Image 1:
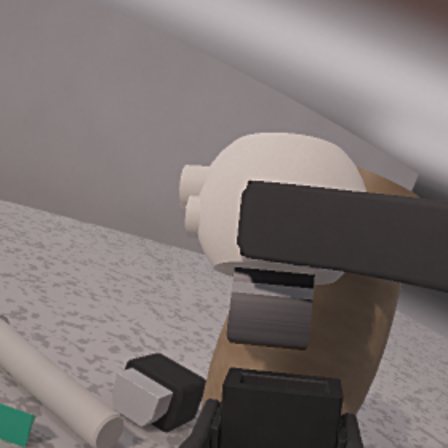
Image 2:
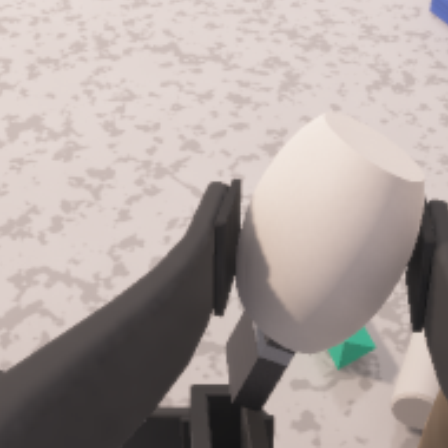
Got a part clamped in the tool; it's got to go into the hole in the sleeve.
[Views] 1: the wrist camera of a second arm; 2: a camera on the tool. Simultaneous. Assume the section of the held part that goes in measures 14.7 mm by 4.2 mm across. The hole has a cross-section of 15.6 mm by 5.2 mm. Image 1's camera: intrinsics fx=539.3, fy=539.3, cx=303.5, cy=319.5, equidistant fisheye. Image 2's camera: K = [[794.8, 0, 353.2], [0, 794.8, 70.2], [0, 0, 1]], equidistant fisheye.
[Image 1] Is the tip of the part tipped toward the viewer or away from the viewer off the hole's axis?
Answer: Toward
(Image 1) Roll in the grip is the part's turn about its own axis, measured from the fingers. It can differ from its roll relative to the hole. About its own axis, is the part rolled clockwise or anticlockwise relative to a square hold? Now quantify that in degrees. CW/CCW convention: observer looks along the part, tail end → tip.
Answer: Anticlockwise, 13 deg
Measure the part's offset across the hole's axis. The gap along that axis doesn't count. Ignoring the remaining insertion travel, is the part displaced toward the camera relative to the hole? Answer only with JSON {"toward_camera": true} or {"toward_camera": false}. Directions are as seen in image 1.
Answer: {"toward_camera": false}
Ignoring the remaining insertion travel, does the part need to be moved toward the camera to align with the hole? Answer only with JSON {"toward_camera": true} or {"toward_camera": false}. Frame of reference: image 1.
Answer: {"toward_camera": true}
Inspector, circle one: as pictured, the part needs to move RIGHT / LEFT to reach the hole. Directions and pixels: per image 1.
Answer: Right
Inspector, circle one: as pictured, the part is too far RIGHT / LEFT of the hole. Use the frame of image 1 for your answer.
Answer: Left
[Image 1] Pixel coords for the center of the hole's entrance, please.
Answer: [283, 382]
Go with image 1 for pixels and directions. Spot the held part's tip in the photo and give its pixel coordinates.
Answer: [267, 345]
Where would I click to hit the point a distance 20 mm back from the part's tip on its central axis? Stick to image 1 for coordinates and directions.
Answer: [278, 240]
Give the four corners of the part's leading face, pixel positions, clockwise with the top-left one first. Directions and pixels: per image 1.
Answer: [227, 339], [306, 347], [305, 350], [229, 343]
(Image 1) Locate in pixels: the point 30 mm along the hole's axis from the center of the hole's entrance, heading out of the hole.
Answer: [302, 214]
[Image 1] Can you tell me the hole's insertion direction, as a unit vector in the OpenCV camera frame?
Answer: [-0.11, 0.97, 0.22]
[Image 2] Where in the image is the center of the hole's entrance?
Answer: [228, 426]
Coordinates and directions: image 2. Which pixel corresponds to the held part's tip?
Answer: [240, 378]
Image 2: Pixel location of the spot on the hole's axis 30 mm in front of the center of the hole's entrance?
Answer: [231, 241]
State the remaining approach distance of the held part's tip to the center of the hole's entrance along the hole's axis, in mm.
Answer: 6 mm
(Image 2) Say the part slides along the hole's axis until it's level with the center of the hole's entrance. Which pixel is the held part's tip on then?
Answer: [240, 410]
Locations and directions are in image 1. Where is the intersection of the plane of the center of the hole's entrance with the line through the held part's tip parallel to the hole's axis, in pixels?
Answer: [264, 376]
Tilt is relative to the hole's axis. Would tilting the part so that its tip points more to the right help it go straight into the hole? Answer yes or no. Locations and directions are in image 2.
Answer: yes
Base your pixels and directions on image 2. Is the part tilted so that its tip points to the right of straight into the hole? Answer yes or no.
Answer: no
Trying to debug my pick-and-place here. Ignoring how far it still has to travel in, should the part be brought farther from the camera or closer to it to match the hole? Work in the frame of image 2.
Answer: Closer
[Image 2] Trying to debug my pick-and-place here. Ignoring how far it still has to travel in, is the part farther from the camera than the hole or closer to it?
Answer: Farther
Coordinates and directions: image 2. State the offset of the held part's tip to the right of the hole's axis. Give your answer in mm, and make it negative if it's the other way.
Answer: 2
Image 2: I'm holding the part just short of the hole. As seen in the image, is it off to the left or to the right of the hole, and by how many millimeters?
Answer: To the right, 2 mm
